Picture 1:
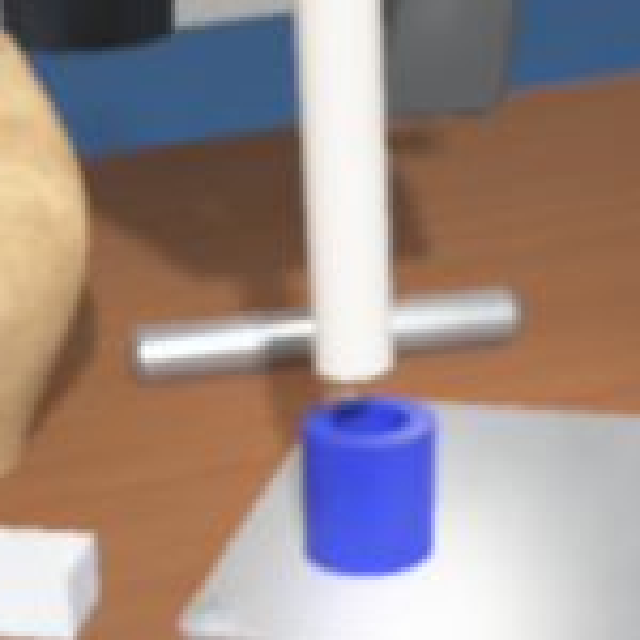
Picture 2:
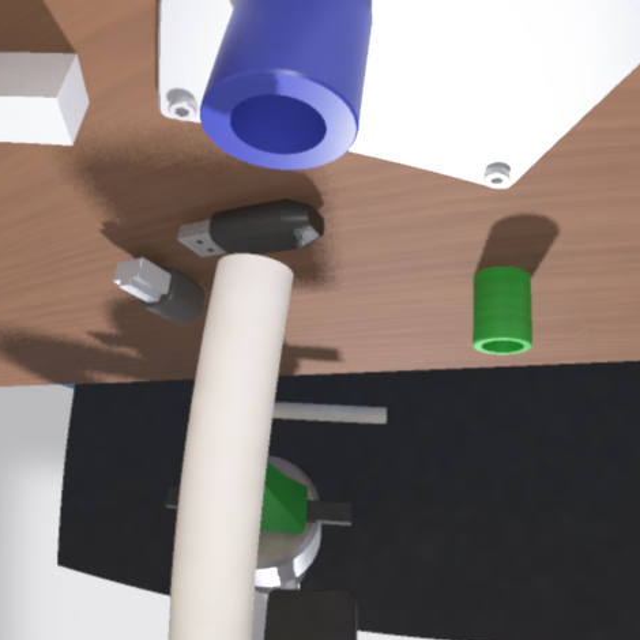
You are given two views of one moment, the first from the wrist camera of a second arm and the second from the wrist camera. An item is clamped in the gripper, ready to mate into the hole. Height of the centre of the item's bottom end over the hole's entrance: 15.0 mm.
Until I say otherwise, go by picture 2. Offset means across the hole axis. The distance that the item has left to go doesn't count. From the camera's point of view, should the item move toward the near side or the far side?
Toward the near side.

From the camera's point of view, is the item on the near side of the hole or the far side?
The far side.

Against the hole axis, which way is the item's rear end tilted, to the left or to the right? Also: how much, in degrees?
left, 2 degrees

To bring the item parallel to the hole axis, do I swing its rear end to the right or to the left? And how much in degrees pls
right, 2 degrees

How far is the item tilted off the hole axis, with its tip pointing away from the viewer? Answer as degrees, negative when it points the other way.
-1

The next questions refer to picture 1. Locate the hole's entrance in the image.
[369, 419]

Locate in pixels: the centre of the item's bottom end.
[353, 364]

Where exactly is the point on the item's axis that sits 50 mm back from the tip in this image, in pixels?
[337, 8]

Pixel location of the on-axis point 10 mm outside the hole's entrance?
[369, 359]

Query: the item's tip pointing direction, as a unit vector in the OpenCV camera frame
[0.10, 0.83, 0.55]

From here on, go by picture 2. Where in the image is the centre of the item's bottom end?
[255, 270]

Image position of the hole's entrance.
[277, 126]

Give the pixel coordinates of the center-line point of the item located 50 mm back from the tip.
[210, 619]

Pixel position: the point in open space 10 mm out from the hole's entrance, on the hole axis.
[265, 187]

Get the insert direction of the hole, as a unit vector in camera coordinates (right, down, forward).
[0.04, -0.97, 0.26]

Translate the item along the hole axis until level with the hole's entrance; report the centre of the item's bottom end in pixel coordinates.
[269, 184]

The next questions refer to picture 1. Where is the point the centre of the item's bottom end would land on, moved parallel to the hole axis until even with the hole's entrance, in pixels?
[353, 457]

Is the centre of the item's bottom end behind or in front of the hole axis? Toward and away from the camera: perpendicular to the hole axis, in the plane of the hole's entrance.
in front

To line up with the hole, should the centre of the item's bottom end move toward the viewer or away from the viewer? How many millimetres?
away, 15 mm
